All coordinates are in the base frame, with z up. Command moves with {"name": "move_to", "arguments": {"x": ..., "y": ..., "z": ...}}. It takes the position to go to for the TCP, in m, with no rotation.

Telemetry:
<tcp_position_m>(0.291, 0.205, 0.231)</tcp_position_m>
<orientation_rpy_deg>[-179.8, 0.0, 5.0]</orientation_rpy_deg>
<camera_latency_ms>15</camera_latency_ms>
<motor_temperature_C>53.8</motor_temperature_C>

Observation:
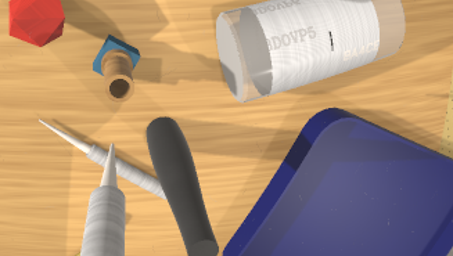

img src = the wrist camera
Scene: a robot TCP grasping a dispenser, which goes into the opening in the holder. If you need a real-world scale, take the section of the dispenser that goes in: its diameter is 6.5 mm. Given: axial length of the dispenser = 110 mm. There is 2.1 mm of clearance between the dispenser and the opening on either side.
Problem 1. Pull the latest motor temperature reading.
53.8 C
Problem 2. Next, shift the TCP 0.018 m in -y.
{"name": "move_to", "arguments": {"x": 0.291, "y": 0.187, "z": 0.231}}
